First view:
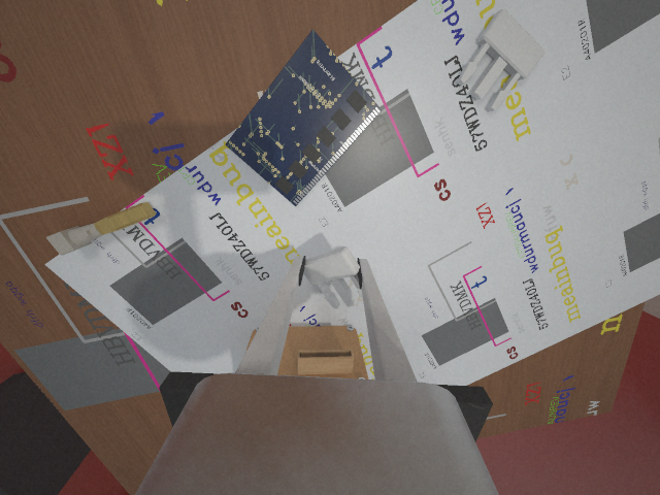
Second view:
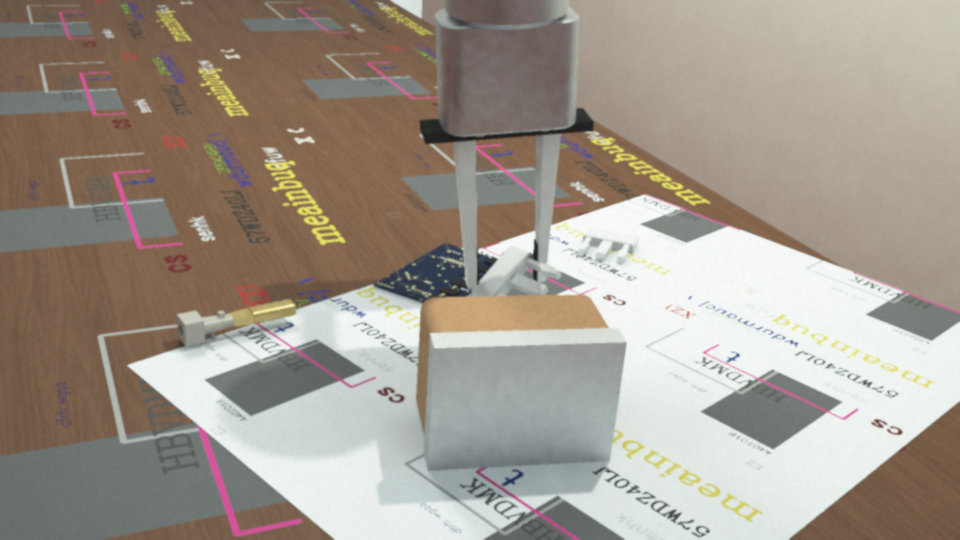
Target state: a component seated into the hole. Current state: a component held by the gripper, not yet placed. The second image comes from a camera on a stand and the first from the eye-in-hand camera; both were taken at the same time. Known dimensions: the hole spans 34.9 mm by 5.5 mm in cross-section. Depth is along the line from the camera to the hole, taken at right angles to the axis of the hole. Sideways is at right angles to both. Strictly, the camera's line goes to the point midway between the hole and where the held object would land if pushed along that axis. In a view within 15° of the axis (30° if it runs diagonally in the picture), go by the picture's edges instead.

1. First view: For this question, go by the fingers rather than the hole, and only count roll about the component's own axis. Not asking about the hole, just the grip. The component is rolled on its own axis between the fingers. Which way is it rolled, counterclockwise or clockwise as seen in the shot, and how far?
Clockwise, 28.6°
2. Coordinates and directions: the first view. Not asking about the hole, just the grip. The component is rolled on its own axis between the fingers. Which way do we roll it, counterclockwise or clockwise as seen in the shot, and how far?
Counterclockwise, 28.6°
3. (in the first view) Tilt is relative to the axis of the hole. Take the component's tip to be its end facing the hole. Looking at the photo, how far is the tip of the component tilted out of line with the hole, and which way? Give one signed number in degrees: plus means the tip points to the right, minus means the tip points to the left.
33.8°
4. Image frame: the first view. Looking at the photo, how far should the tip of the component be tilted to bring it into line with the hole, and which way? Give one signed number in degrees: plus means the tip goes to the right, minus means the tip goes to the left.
-33.8°
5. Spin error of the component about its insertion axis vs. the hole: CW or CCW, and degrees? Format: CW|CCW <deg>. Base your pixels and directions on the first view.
CW 33.7
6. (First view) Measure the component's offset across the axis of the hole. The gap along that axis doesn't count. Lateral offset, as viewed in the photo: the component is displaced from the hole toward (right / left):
Right
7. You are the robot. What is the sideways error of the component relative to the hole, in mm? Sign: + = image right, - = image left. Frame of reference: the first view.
+15.9 mm
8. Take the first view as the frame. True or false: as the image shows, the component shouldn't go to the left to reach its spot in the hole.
False
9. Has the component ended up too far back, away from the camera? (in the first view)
Yes
